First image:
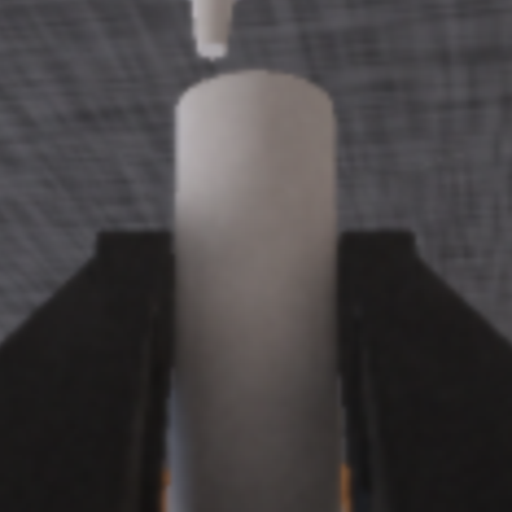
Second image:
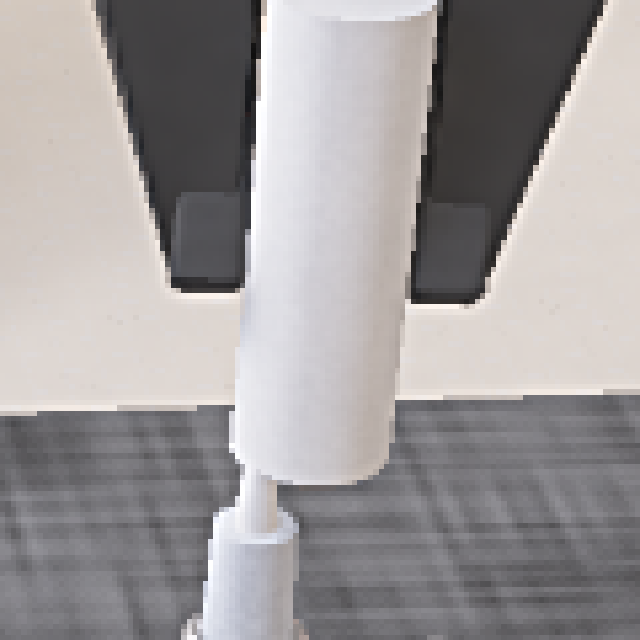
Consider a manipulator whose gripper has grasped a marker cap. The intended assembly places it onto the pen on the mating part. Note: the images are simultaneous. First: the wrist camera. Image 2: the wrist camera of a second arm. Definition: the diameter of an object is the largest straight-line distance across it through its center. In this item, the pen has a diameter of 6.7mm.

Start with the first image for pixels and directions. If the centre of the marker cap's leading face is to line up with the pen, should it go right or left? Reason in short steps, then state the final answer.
Leading end at (255, 107), pen at (211, 50)
Gap along the axis ≈ 2.3 mm
Pushed straight on, it lands at (255, 79)
Its miss has a component of 44.0 px right
Scale that way ≈ 14.16 px/mm
Offset = 44.0 / 14.16 = 3.1 mm
=> Left
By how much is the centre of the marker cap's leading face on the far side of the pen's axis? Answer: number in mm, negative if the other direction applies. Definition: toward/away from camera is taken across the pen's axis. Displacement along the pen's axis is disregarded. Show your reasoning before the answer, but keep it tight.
The first image: leading end at (255, 107), pen at (211, 50)
The second image: leading end at (309, 451), pen at (262, 452)
Let g be the gap along the axis, d the offset away from the first image's camera, and s the offset to the right in the first image
s ≈ 3.1 mm
In the first image it looks 3.9 mm out along the axis: 0.86 g + 0.51 d - 0.01 s = 3.9
In the second image it looks 0.3 mm out along the axis: 0.89 g - 0.47 d + 0.02 s = 0.3
Solving: g = 2.3 mm, d = 3.8 mm
=> +3.8
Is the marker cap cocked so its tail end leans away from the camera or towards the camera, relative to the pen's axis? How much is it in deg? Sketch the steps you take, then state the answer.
Leading end at (255, 107)
20 mm back along its center line: (255, 376)
If it were straight, that would be at (255, 376)
The difference has a component of 0.0 px away from the camera
At about 4.23 px/mm, that's 0.0 / 4.23 = 0.0 mm
Its tail end leans asin(0.0 / 20) = 0° that way
=> 0 degrees
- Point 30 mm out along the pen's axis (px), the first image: (206, 478)
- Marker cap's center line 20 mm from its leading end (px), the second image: (335, 185)
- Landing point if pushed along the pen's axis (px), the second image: (306, 481)
